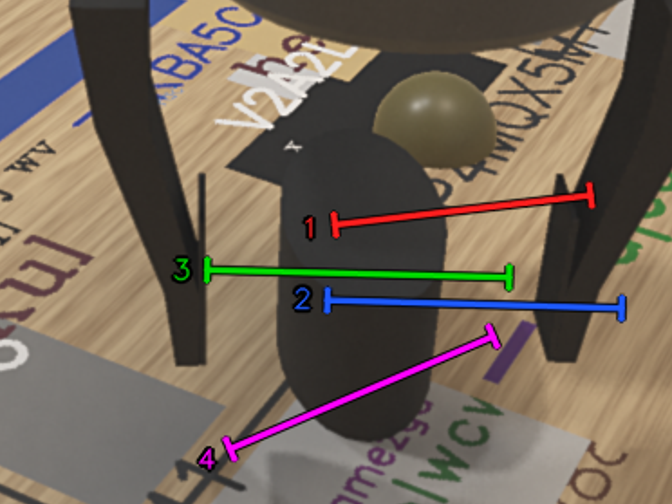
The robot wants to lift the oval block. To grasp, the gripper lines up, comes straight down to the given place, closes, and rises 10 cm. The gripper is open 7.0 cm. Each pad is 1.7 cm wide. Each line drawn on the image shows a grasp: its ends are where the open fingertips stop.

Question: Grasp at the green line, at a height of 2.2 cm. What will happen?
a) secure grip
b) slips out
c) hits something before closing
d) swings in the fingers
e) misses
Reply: a
